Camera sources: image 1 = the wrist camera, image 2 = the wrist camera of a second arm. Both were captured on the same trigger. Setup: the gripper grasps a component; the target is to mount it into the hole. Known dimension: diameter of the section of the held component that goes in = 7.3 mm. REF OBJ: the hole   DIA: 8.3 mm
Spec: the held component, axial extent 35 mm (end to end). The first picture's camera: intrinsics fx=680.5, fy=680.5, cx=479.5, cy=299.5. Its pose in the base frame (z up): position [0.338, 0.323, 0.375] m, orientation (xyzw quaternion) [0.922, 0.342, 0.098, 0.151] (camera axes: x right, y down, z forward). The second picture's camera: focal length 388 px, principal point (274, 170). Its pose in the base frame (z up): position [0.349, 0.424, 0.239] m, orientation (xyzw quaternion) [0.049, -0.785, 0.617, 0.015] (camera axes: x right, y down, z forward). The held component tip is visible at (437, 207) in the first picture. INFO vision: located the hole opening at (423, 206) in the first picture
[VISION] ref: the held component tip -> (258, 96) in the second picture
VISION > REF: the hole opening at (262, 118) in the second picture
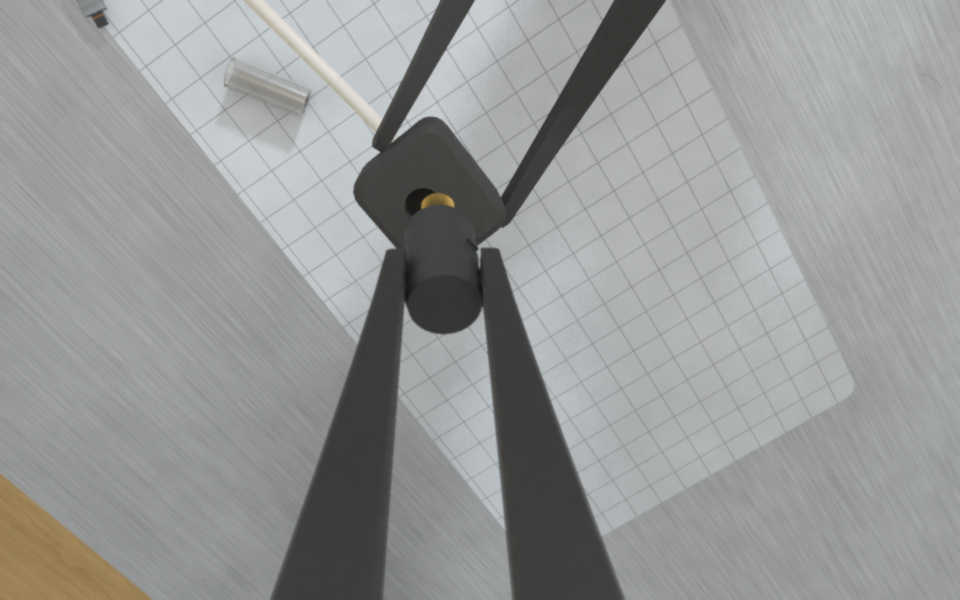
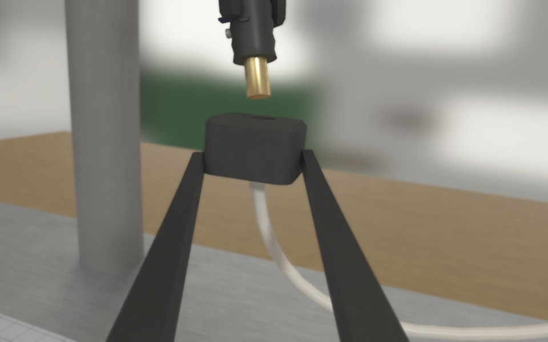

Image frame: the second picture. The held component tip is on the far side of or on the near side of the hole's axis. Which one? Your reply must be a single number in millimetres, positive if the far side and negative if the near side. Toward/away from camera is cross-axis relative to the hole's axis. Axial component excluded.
-3
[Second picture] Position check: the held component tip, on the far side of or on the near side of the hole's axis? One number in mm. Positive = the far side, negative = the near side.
-3
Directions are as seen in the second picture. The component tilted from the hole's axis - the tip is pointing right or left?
right
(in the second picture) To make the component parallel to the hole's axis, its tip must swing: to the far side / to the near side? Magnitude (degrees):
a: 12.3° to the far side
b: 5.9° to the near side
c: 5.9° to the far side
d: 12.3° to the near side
a
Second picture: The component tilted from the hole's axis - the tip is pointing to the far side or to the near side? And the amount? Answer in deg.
near side, 12.3°
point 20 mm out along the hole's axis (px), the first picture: (422, 229)
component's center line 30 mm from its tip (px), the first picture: (443, 290)
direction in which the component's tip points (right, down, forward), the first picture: [-0.09, -0.60, 0.80]
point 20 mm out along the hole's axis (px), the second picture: (268, 54)
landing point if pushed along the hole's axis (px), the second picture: (257, 118)
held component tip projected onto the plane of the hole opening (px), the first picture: (437, 200)
